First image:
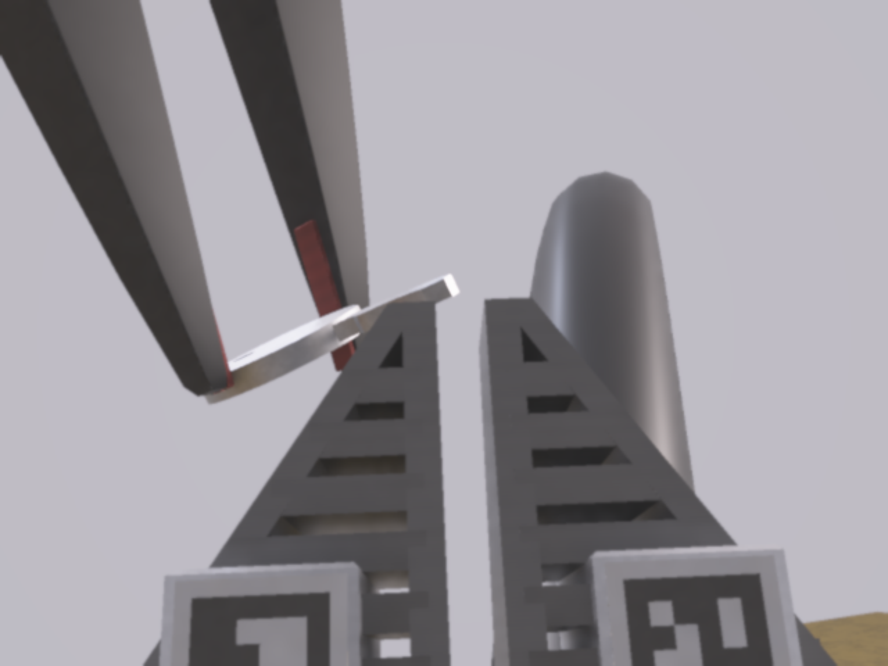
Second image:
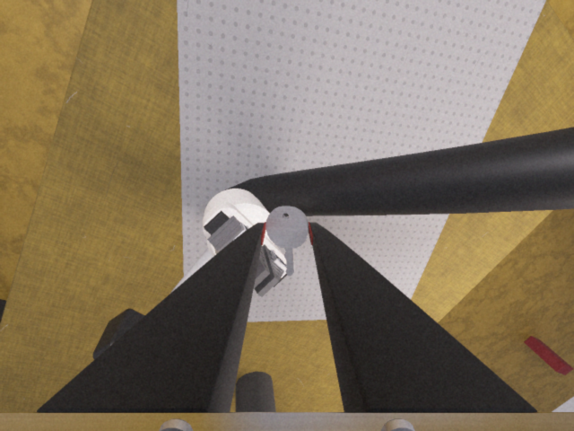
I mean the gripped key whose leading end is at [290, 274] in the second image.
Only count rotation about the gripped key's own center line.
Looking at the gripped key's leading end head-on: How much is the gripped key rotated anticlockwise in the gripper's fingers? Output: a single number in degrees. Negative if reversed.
+15.6
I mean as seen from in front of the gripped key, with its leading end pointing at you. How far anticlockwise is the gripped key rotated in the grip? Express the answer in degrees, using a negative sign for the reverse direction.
+15.6
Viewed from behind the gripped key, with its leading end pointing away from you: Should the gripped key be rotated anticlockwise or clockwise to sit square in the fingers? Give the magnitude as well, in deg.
anticlockwise, 15.6°
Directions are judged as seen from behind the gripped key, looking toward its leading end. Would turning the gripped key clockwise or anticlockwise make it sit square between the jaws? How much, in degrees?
anticlockwise, 15.6°
